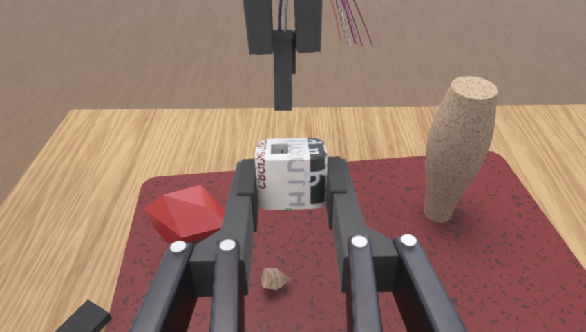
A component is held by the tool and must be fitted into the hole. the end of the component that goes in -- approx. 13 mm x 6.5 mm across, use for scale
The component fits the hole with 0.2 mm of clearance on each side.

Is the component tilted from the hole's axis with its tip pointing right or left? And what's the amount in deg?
Left, 1 degree
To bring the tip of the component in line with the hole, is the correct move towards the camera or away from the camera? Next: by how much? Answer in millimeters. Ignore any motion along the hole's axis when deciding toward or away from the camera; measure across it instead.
Away, 1 mm
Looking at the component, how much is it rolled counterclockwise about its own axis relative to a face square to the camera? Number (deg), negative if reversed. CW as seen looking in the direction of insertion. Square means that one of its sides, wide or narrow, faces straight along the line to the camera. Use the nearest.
0
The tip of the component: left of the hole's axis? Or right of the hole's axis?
Right
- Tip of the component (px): [283, 106]
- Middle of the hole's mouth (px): [279, 148]
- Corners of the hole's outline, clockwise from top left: [271, 143], [288, 143], [288, 153], [269, 154]
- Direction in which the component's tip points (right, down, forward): [0.00, 0.93, 0.36]
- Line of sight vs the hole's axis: 72 degrees
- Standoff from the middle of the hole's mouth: 17 mm
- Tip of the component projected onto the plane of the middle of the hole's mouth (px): [284, 148]
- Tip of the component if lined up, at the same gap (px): [277, 106]
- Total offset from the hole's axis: 2 mm
